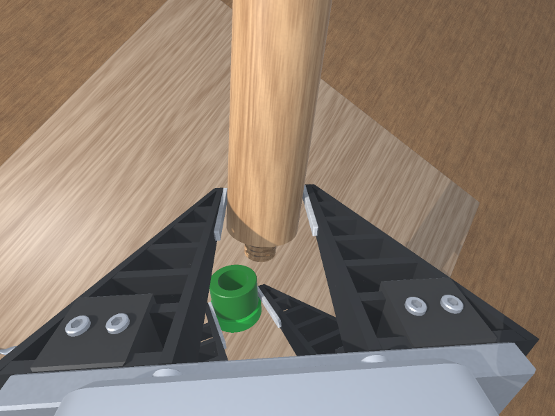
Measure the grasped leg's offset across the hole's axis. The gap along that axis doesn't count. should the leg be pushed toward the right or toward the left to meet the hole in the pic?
toward the left
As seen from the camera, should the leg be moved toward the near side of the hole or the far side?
far
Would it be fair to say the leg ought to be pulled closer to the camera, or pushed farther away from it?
pushed
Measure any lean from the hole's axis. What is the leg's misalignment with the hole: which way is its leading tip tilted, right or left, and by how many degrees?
Left, 7 degrees
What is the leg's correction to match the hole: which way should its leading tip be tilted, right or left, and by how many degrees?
Right, 7 degrees
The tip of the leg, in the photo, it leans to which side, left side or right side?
left
